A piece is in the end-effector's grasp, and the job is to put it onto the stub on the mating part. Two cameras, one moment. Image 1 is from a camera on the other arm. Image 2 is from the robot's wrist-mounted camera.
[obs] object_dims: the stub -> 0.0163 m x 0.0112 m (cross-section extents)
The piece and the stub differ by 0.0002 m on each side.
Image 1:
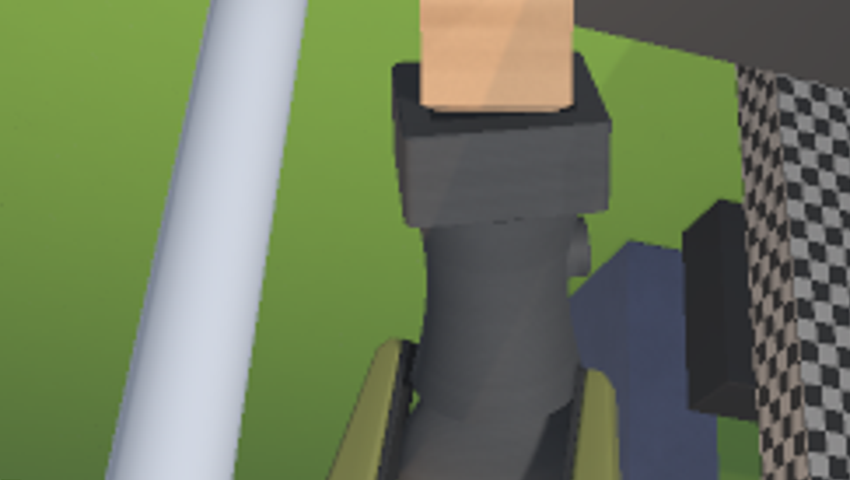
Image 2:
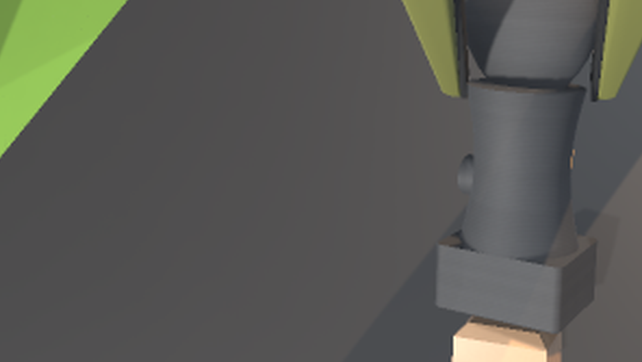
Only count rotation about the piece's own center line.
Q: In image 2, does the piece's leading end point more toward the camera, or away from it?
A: Away
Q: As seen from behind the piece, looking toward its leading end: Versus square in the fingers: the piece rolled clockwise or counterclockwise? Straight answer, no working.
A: Clockwise
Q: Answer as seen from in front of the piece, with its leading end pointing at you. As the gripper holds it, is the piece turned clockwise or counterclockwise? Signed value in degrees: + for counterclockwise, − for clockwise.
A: +23.6
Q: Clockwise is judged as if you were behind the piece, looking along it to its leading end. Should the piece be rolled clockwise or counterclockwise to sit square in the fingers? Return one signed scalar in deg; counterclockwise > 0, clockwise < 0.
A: +23.6
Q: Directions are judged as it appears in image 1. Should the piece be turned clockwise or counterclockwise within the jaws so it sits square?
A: Clockwise
